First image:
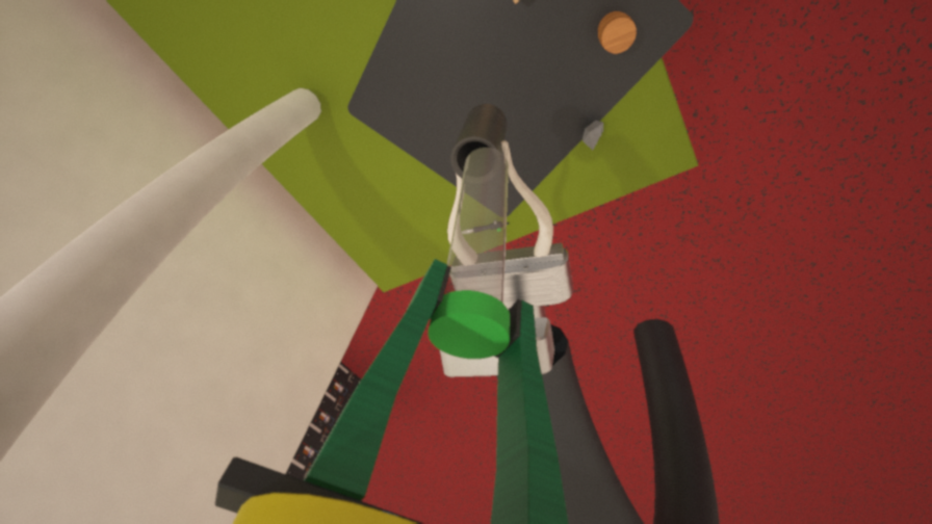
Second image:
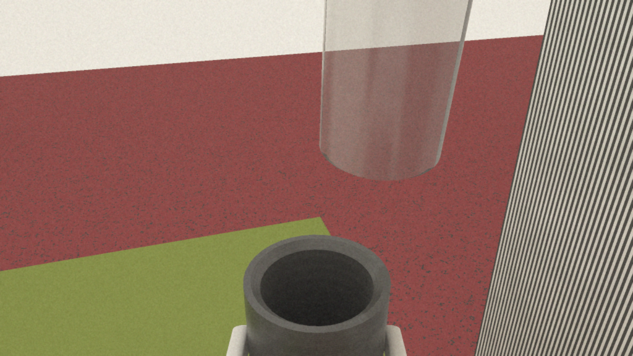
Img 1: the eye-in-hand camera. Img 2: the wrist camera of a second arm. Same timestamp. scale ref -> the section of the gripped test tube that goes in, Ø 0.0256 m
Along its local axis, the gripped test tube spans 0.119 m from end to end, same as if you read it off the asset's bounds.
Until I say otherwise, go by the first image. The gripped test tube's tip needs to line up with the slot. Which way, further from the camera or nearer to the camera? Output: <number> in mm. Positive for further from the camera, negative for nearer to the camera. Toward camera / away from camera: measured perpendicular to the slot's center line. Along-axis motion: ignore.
+13.0

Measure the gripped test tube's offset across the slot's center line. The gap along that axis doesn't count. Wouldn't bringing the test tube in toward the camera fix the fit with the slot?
No

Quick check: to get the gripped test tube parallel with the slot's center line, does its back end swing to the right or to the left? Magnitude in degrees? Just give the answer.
left, 4.3°

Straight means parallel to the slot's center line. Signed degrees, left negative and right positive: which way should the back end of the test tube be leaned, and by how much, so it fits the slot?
-4.3°

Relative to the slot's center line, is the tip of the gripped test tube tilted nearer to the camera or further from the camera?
nearer

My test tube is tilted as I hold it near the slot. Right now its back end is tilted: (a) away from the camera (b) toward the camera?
a
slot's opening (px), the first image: (475, 161)
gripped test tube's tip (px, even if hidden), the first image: (486, 166)
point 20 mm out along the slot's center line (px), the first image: (471, 174)
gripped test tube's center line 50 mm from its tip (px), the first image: (480, 220)
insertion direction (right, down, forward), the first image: [0.16, -0.61, 0.77]
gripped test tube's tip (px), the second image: (378, 149)
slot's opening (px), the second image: (317, 277)
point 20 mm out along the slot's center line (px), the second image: (317, 201)
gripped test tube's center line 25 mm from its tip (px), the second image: (392, 33)
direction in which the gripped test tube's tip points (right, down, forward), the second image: [-0.03, 0.82, 0.57]
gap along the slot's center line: 28.6 mm
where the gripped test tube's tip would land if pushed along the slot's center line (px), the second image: (370, 256)
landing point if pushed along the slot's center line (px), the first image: (491, 146)
